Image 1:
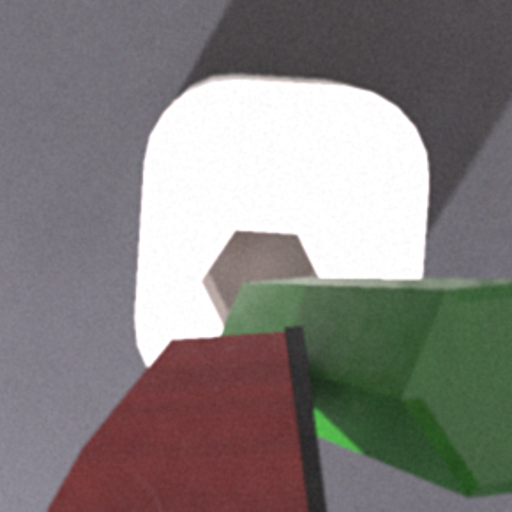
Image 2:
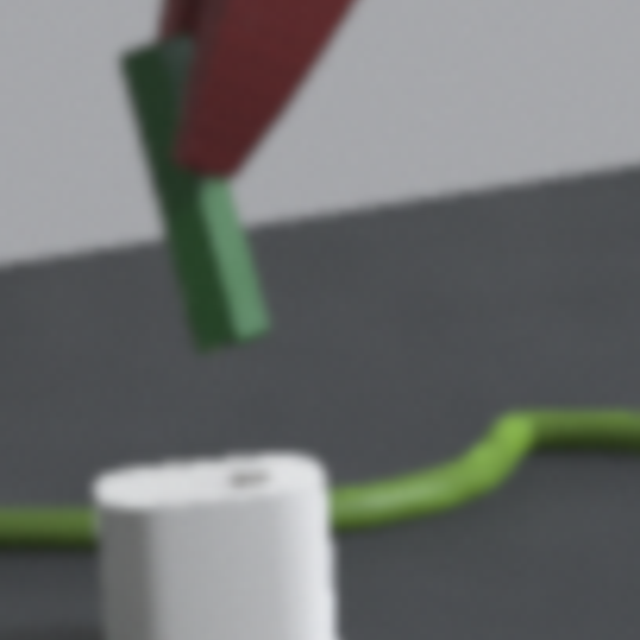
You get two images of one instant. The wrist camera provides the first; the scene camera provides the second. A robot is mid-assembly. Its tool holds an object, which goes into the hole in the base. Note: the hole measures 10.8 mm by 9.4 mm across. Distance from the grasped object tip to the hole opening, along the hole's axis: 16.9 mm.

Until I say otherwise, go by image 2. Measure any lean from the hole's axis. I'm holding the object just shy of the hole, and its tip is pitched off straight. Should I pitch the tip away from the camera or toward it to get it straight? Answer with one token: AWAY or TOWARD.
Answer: AWAY
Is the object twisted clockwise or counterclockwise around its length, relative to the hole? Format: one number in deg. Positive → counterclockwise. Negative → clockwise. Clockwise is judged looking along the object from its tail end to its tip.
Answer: 7
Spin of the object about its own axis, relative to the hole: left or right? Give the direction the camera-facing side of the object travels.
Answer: right
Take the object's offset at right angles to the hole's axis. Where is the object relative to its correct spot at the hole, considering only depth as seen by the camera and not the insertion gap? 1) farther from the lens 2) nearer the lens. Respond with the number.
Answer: 1
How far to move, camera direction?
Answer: 1 mm toward the camera.
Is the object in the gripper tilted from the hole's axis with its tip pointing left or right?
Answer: right
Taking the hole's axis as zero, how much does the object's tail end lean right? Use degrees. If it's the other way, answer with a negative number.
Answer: -11
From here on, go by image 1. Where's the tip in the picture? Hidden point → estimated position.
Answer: [281, 341]
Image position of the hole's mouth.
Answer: [262, 285]
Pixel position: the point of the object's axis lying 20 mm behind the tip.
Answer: [372, 359]
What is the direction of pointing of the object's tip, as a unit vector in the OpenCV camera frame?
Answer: [-0.19, 0.14, 0.97]
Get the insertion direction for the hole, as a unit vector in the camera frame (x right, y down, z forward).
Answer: [0.03, -0.03, 1.00]
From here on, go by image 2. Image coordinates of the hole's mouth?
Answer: [234, 480]
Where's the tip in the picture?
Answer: [232, 345]
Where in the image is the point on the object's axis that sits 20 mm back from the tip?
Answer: [191, 191]
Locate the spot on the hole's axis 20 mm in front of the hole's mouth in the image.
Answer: [224, 322]
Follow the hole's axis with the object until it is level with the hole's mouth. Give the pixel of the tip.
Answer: [241, 478]
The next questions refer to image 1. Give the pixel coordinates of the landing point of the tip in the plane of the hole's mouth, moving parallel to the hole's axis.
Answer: [272, 297]
